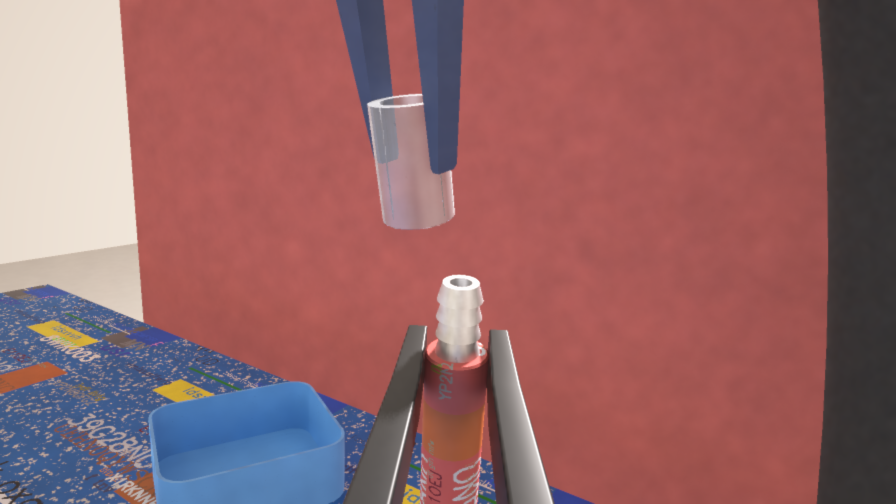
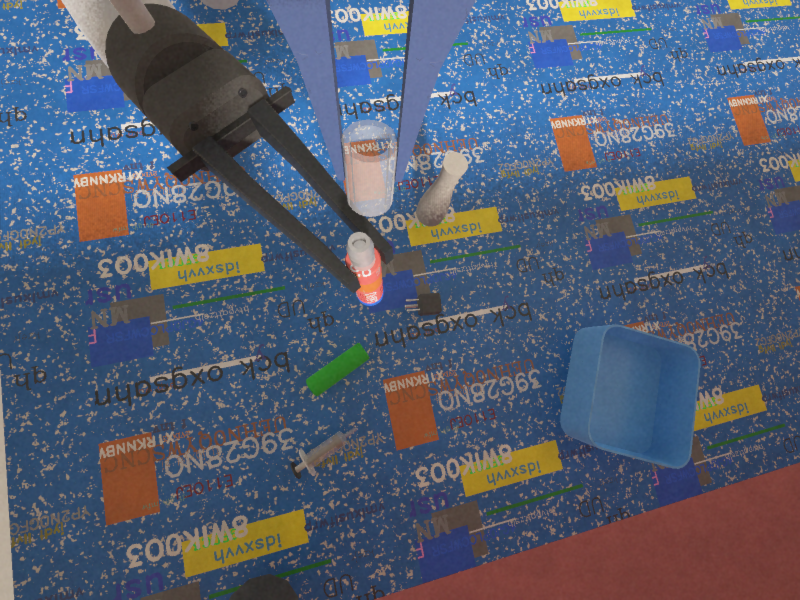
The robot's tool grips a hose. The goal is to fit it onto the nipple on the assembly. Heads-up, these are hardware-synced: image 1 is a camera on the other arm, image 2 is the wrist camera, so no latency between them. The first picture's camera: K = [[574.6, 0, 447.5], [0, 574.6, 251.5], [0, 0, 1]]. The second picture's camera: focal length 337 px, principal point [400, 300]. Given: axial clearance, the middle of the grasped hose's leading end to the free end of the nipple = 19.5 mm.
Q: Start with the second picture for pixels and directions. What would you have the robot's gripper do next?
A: Tilt the hose's back end 4° left and 7° to the near side, pivoting on its leading end. Move the hose 7.7 mm left and 9.8 mm to the near side. Then push it straight on.

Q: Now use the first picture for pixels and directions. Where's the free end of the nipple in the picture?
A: [461, 282]

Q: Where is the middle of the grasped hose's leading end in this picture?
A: [418, 216]

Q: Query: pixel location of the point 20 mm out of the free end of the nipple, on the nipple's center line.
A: [465, 213]

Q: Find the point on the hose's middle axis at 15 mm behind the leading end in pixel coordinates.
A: [412, 160]

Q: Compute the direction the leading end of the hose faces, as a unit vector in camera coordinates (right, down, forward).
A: [0.08, 0.91, 0.40]

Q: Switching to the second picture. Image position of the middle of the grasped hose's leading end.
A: [370, 198]

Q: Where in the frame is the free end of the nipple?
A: [359, 242]

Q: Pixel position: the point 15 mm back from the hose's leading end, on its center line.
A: [370, 172]

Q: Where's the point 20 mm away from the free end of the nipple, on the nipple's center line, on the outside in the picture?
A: [354, 221]

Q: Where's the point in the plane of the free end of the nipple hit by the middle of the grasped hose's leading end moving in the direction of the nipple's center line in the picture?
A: [372, 220]

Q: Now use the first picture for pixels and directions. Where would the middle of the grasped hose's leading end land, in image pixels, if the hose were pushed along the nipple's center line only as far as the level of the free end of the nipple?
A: [417, 285]
